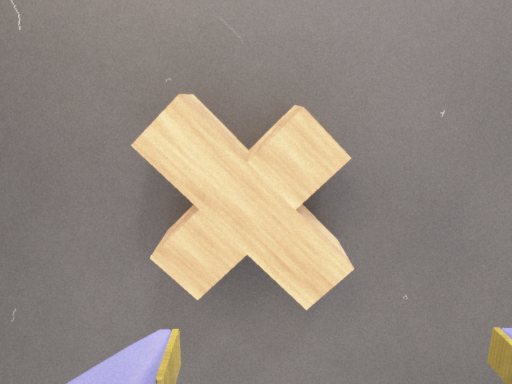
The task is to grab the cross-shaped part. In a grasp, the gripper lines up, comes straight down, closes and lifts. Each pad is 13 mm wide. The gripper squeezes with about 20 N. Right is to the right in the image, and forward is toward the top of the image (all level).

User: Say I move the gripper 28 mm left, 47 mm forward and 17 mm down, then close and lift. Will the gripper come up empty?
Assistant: No.

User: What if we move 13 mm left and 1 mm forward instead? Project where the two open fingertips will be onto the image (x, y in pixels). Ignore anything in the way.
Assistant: (139, 342) and (449, 341)

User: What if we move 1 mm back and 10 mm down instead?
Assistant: (186, 330) and (471, 328)
